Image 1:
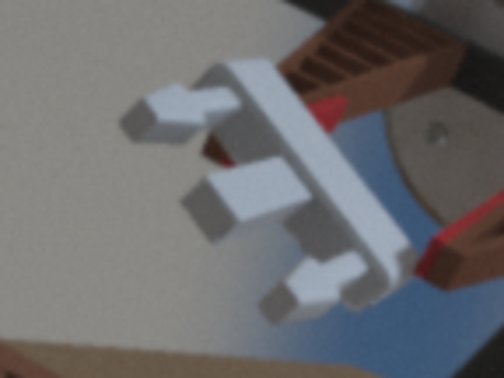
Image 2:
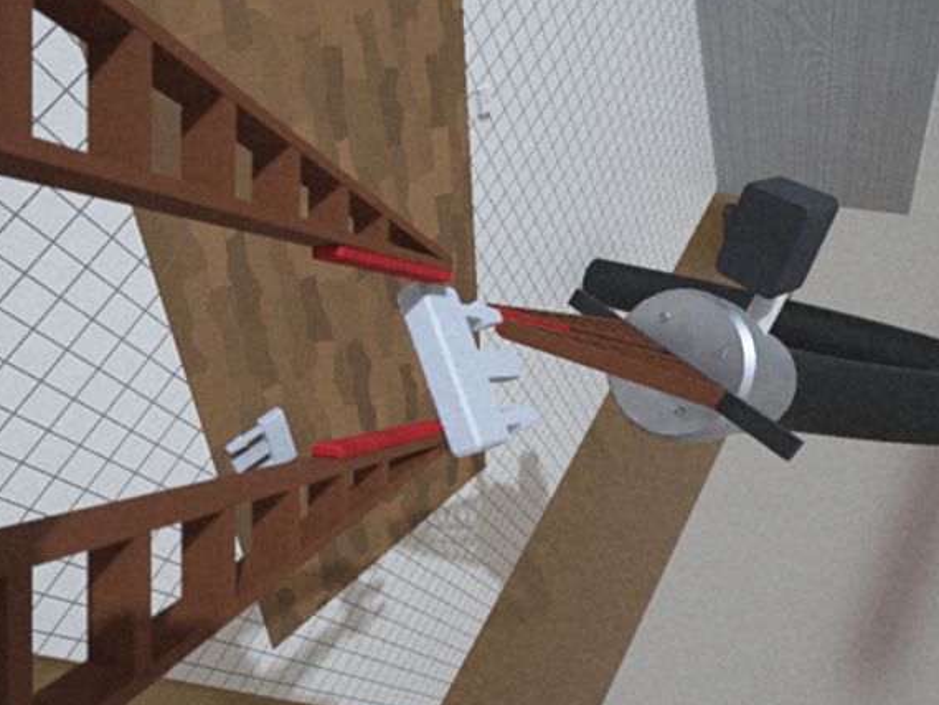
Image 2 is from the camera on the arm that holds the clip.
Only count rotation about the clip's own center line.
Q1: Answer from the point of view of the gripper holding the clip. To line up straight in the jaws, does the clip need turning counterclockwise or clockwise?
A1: Clockwise
